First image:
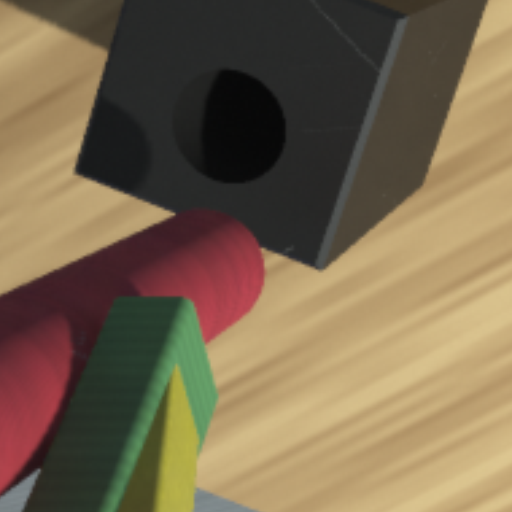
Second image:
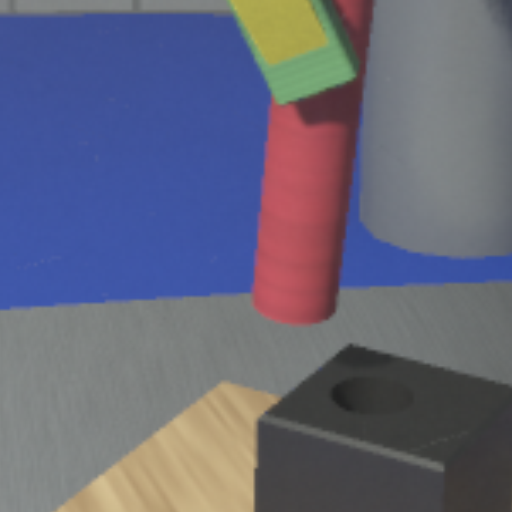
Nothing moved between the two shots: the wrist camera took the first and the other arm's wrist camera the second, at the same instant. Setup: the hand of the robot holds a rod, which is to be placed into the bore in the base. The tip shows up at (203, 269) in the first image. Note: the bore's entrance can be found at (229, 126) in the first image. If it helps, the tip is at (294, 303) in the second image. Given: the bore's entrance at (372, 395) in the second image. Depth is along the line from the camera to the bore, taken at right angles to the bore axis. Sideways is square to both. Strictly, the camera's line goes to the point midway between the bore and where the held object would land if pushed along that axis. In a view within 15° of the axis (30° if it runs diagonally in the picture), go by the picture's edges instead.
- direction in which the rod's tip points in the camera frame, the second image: [-0.09, 0.76, 0.65]
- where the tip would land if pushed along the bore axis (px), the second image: (292, 395)
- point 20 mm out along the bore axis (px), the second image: (377, 283)
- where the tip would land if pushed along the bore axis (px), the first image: (256, 233)
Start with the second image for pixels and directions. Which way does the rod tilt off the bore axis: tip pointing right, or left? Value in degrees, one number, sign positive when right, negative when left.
-4
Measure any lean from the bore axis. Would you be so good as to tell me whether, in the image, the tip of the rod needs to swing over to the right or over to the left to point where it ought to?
It needs to swing 4° over to the right.
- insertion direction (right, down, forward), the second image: [-0.02, 0.81, 0.58]
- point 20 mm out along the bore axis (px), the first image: (160, 160)
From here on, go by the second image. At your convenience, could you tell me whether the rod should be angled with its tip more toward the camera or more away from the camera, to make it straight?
Toward
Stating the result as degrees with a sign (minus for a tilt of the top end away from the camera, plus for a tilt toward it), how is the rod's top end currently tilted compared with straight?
+5°
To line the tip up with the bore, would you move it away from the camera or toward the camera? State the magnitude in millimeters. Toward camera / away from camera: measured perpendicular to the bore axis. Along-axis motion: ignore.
away, 1.2 mm
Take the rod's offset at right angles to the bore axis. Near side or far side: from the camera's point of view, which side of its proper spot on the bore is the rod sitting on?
Near side
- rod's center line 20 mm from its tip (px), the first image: (139, 307)
